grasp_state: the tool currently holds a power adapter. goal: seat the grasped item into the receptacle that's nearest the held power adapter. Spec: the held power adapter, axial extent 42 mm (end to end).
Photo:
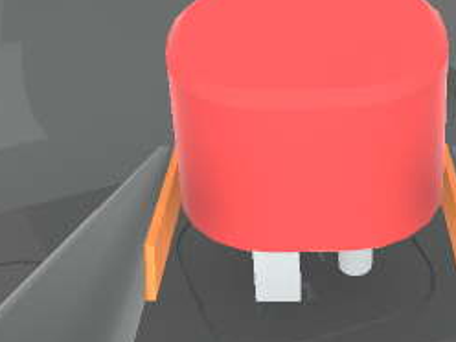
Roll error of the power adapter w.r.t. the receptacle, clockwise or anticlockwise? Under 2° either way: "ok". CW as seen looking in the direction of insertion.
Clockwise

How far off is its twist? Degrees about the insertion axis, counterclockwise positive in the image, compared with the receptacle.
-21

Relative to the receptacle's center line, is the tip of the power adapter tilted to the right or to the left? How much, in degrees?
1° right

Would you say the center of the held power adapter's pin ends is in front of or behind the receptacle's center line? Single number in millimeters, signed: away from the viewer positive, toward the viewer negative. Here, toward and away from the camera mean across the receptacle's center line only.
-2.0

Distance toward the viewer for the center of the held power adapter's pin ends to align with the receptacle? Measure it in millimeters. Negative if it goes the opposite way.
-2.0

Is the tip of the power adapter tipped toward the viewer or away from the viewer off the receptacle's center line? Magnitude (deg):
1° away

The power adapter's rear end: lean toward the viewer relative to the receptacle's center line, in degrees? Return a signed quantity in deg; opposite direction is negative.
1
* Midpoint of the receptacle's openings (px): (303, 260)

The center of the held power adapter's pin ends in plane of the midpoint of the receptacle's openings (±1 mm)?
Yes
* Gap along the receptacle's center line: 0.3 mm
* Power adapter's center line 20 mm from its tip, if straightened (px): (312, 159)
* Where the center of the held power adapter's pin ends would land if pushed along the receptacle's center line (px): (315, 269)
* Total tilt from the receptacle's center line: 1°
